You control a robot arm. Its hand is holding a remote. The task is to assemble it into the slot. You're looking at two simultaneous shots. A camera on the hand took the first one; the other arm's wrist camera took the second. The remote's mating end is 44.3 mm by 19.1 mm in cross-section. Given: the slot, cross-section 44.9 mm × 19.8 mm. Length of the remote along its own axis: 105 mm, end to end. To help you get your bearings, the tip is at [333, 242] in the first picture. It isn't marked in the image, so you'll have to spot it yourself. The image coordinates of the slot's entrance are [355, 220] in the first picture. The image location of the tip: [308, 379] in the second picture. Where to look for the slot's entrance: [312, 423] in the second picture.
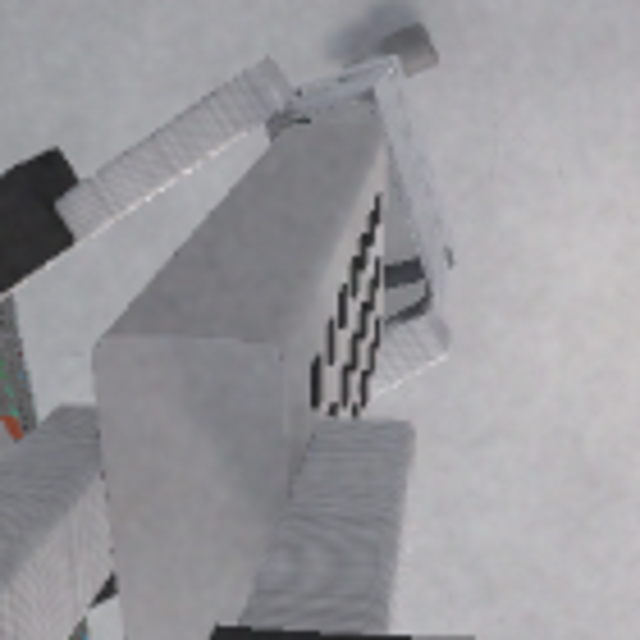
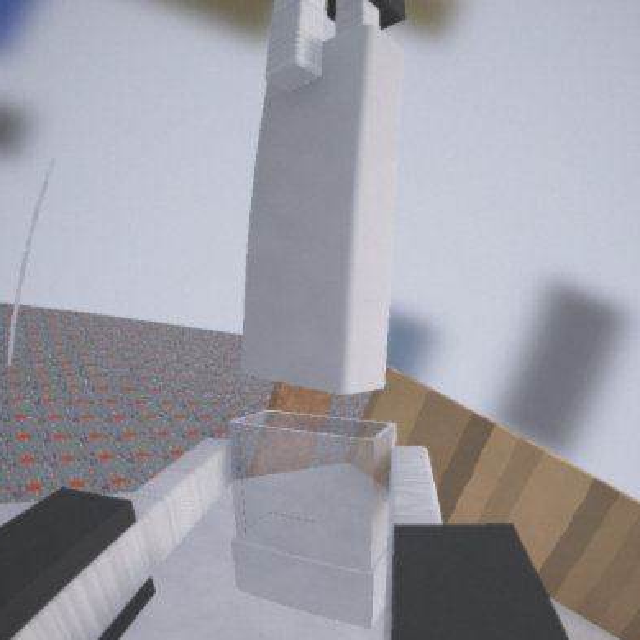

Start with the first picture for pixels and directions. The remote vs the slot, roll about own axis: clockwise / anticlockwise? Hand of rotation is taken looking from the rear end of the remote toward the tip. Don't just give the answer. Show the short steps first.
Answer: Across its tip, its midline runs from [283, 240] to [384, 243]
Matched to the slot, that would run from [285, 255] to [382, 228]
So it's rolled about 18° clockwise
So: Clockwise
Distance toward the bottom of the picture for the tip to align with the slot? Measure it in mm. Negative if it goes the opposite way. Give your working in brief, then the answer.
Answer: Tip at [333, 242], slot at [355, 220]
Gap along the axis ≈ 13.7 mm
Pushed straight in, it lands at [341, 225]
Its miss has a component of 4.9 px toward the bottom of the picture
Scale that way ≈ 4.95 px/mm
Offset = 4.9 / 4.95 = 1.0 mm
So: -1.0
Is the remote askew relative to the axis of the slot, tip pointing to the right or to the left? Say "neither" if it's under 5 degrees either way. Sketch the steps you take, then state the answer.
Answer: Tip at [333, 242]
50 mm back along its center line: [288, 341]
If it were straight, that would be at [295, 325]
The difference has a component of 6.9 px to the left
At about 6.87 px/mm, that's 6.9 / 6.87 = 1.0 mm
Its rear end leans asin(1.0 / 50) = 1° that way, so its tip points to the right
So: neither
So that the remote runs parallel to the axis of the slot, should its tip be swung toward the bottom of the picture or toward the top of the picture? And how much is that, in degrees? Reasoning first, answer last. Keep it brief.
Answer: Tip at [333, 242]
50 mm back along its center line: [288, 341]
If it were straight, that would be at [295, 325]
The difference has a component of 15.5 px toward the bottom of the picture
At about 6.6 px/mm, that's 15.5 / 6.6 = 2.3 mm
Its rear end leans asin(2.3 / 50) = 3° that way, so its tip points toward the top of the picture
So: Down, 3 degrees
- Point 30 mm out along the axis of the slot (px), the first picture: [339, 259]
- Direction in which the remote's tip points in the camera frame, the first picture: [0.07, -0.31, 0.95]
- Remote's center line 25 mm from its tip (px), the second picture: [311, 294]
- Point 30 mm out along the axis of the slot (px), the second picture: [313, 324]
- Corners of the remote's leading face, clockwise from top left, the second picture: [238, 373], [283, 368], [388, 387], [344, 395]
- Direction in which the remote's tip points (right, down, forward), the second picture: [-0.06, 0.98, 0.19]
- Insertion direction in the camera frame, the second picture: [-0.03, 0.99, 0.15]
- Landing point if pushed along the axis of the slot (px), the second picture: [308, 425]
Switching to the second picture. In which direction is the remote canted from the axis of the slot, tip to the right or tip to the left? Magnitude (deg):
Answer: Left, 1 degree
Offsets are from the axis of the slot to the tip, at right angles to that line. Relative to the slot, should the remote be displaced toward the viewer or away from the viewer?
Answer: Away from the viewer
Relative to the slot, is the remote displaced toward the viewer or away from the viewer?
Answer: Toward the viewer
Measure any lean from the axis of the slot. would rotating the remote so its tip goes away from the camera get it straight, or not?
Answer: no
